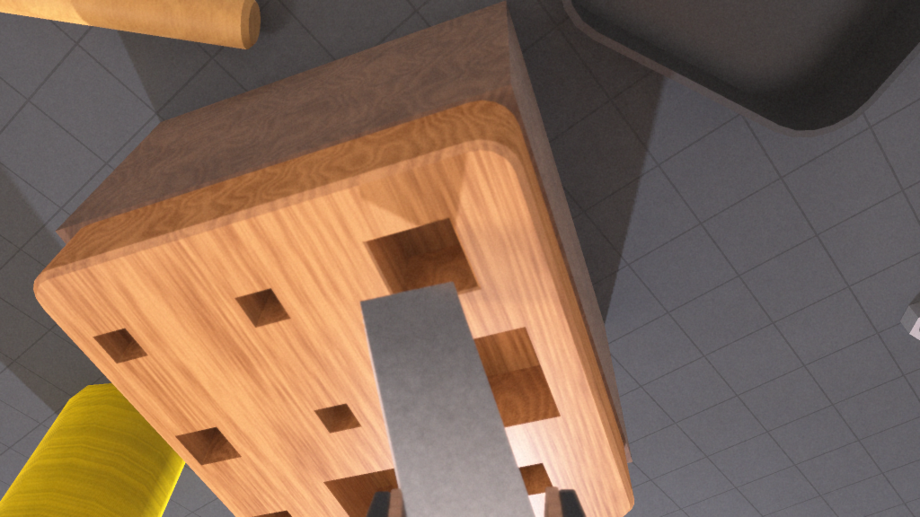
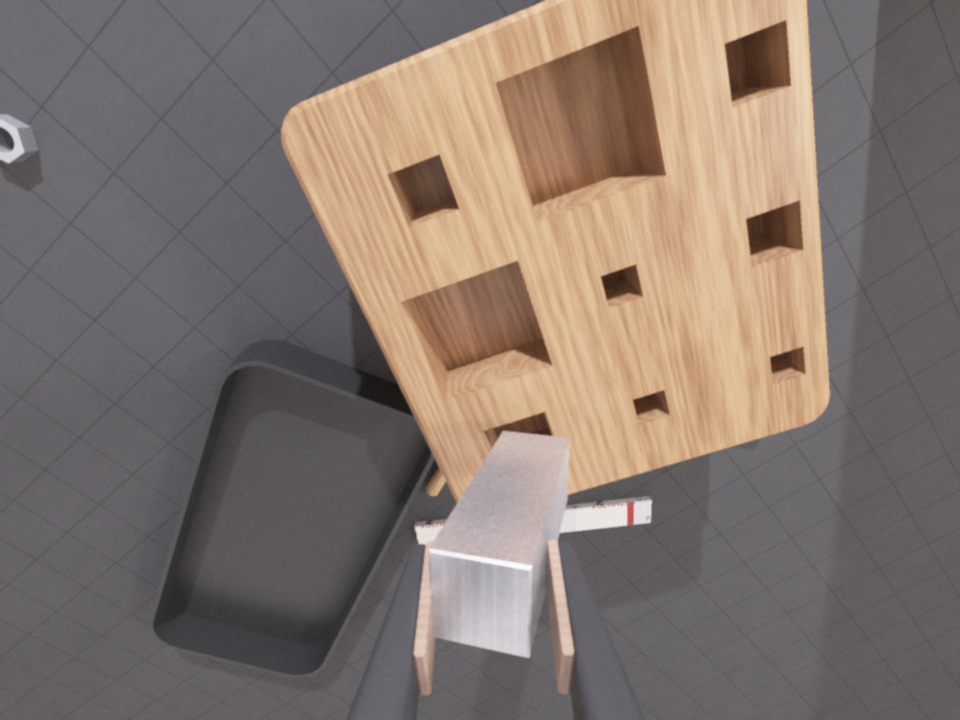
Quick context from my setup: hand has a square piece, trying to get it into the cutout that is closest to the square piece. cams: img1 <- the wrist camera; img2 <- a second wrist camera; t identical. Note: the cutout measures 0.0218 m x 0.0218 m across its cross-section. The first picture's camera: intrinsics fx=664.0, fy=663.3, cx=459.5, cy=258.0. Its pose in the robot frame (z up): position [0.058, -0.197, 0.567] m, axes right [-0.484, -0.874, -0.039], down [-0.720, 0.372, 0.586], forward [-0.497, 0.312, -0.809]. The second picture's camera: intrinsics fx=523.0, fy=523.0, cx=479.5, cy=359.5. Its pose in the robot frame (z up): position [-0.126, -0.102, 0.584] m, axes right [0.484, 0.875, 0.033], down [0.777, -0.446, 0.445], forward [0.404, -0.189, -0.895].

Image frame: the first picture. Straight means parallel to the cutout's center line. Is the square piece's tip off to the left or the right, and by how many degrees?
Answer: The left, 19°
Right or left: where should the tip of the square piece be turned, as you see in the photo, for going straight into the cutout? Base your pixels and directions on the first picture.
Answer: right
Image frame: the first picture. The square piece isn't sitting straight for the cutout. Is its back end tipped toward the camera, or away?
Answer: Away
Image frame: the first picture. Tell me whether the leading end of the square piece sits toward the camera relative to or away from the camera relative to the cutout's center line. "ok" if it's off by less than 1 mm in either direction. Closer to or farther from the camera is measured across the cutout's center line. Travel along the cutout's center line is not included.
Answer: Away
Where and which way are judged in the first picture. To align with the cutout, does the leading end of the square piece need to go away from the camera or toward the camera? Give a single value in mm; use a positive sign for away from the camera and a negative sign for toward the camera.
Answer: -4.4
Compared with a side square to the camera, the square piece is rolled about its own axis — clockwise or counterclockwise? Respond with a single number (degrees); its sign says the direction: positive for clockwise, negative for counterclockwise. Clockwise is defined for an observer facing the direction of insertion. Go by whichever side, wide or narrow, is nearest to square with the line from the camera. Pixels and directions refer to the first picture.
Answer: 6
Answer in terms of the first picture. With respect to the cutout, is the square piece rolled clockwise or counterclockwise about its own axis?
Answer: Clockwise
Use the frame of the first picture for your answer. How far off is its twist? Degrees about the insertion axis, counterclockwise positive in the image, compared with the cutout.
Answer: -18
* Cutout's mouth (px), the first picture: [423, 265]
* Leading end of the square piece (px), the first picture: [409, 318]
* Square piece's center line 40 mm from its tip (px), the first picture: [453, 476]
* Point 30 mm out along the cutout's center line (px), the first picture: [411, 349]
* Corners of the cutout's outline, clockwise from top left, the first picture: [365, 242], [449, 219], [478, 287], [399, 307]
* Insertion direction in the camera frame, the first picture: [0.04, -0.59, 0.81]
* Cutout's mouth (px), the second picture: [523, 447]
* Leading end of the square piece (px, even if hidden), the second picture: [535, 464]
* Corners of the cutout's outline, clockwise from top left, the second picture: [483, 432], [544, 413], [561, 461], [503, 479]
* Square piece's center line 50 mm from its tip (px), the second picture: [498, 556]
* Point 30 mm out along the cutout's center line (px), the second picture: [534, 507]
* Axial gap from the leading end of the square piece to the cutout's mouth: 15.3 mm
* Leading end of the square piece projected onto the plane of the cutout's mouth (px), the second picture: [529, 437]
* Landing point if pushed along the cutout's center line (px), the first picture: [415, 278]
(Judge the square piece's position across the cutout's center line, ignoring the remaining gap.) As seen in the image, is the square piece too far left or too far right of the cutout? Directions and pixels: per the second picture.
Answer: Too far right
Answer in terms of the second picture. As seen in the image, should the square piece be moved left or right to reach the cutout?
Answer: Left
